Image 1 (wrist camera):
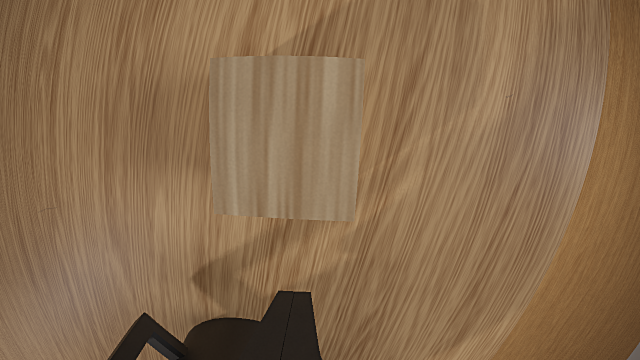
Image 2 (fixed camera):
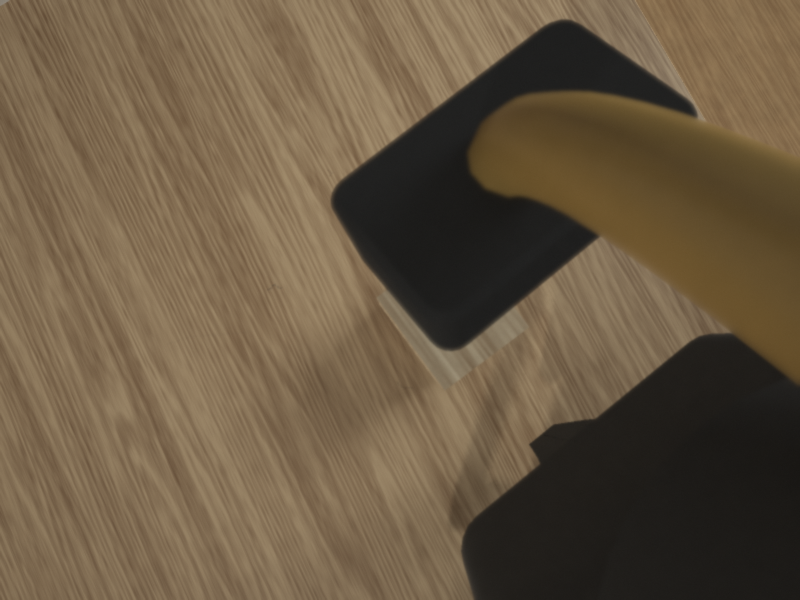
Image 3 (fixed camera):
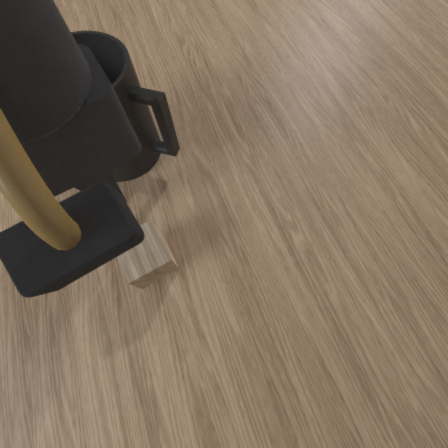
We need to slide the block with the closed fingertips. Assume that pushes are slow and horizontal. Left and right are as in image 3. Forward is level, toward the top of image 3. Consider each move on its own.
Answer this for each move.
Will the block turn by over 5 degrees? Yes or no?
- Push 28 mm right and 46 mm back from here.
No
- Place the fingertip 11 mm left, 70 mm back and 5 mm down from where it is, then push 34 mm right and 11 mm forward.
No
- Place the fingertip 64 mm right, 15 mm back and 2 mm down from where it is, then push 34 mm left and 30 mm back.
Yes
